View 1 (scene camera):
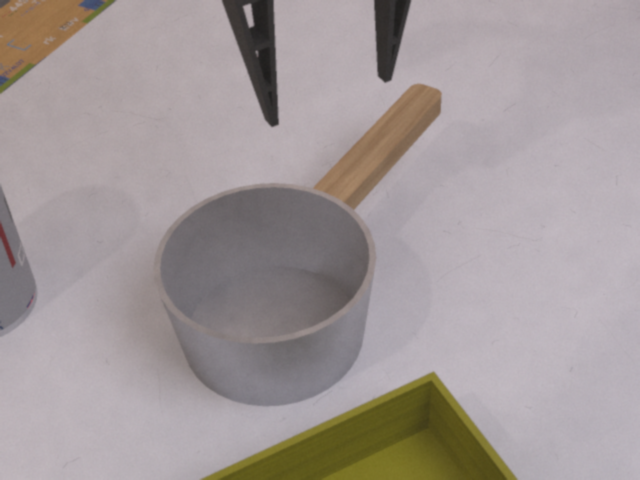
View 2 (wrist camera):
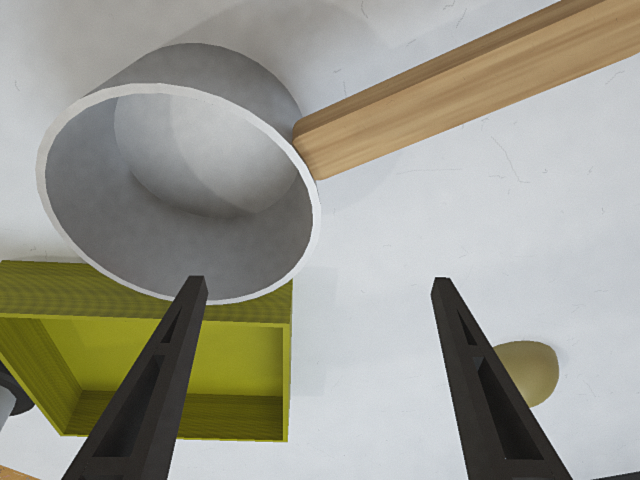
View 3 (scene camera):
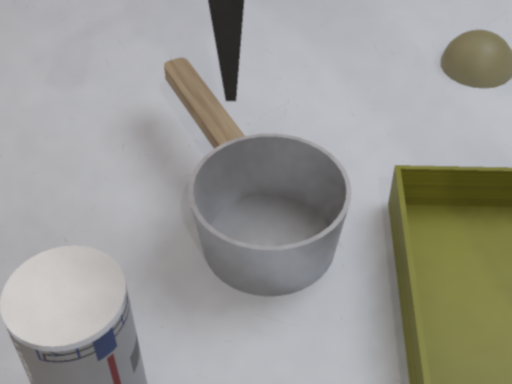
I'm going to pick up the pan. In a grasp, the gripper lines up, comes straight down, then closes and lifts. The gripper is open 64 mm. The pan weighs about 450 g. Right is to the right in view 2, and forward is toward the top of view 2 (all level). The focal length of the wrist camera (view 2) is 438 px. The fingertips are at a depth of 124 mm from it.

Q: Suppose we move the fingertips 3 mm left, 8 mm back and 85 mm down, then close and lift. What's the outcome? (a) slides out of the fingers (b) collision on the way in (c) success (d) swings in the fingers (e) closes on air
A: d
